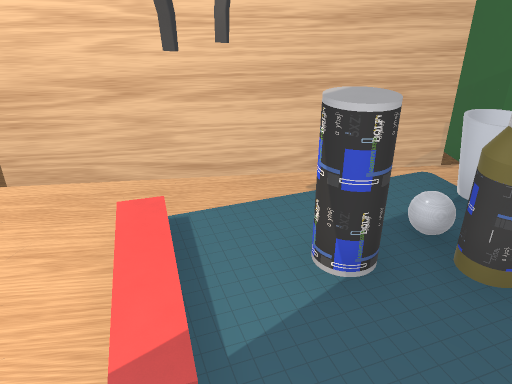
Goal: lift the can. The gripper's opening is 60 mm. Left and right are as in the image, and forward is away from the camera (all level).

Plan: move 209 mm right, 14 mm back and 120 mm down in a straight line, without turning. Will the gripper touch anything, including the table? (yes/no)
yes
